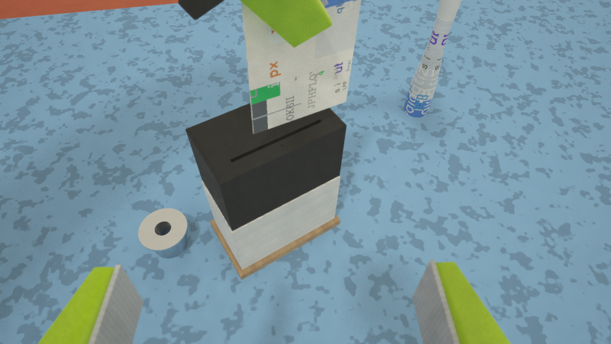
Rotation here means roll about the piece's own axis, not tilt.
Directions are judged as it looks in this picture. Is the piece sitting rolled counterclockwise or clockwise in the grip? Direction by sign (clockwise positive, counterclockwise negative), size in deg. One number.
-24
